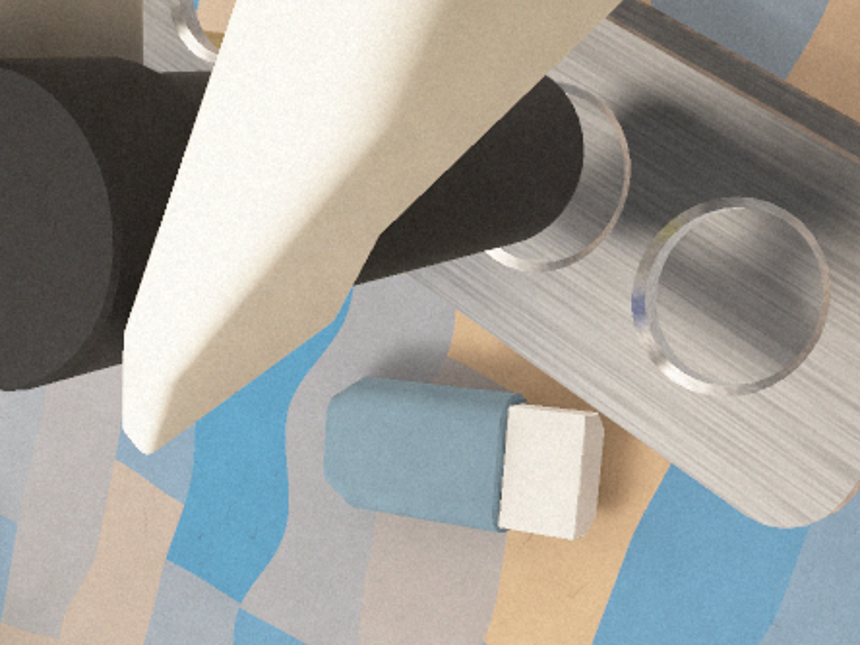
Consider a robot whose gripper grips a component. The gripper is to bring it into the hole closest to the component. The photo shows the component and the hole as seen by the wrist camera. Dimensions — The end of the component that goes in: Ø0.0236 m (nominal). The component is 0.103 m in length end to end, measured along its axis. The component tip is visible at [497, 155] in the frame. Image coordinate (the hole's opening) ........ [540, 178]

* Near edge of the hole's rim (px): [619, 182]
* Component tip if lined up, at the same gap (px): [460, 174]
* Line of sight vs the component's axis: 23°

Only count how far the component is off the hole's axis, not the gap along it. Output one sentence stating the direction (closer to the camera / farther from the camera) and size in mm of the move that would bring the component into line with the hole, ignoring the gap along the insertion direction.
Move it 5.1 mm farther from the camera.

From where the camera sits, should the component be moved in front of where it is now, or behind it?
behind
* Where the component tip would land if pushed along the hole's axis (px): [575, 160]
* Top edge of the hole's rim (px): [551, 91]
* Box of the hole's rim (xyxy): [466, 92, 620, 262]
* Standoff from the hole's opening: 24.4 mm

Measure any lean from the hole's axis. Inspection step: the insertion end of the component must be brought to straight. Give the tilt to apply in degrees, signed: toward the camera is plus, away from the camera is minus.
5°

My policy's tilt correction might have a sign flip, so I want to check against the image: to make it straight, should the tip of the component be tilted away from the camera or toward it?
The tip should be tilted toward the camera.
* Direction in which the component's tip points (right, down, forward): [0.58, -0.27, 0.77]
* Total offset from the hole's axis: 5.8 mm
